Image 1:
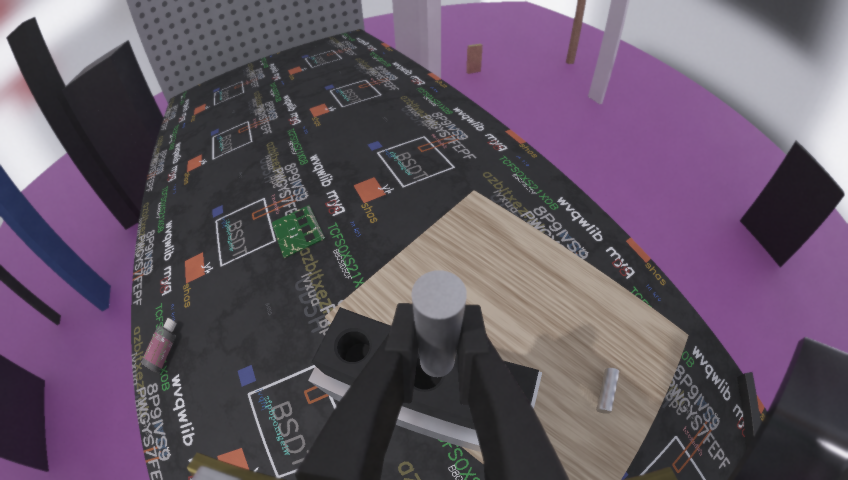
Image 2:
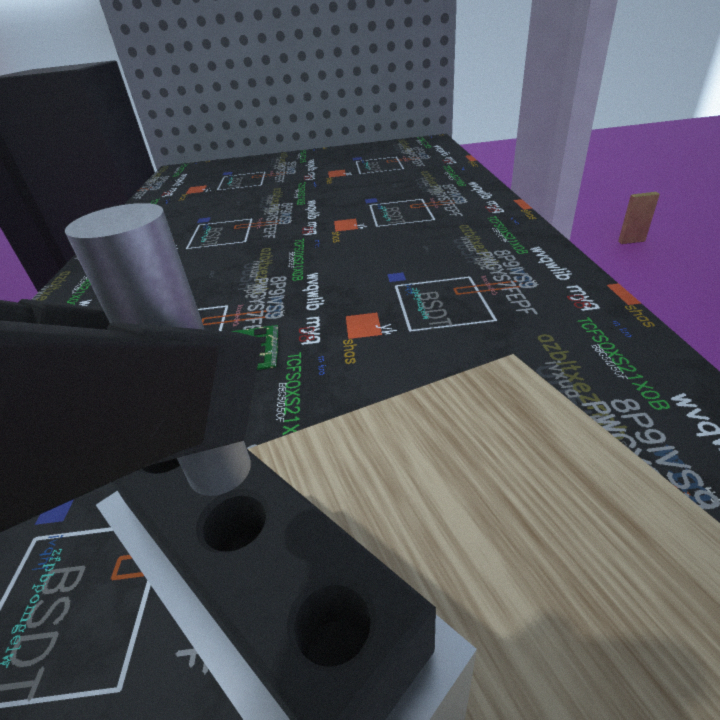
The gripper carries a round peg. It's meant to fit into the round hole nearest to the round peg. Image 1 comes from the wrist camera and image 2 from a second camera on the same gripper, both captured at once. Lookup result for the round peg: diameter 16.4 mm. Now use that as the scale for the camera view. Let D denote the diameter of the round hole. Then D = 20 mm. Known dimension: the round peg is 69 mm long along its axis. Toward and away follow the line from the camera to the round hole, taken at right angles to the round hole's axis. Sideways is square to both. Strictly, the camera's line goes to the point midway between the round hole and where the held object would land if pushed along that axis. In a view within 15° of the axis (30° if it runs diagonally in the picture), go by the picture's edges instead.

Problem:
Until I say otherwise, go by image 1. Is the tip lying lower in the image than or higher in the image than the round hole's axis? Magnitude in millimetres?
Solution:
2.4 mm lower

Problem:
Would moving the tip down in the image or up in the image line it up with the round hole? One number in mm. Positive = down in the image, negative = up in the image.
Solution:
-2.4

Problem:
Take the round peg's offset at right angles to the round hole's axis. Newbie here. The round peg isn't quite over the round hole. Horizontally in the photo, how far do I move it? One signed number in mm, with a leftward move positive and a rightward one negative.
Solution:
+6.7 mm

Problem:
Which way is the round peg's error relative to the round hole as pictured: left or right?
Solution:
Right
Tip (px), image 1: [437, 360]
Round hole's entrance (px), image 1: [424, 372]
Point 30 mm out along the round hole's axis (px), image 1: [423, 356]
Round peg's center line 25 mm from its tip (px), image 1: [437, 343]
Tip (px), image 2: [220, 470]
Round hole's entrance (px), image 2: [233, 519]
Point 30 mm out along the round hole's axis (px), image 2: [205, 456]
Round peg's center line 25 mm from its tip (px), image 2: [191, 401]
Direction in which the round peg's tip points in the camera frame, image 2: [0.09, 0.79, 0.61]
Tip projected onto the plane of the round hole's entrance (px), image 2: [246, 532]
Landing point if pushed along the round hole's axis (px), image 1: [436, 375]
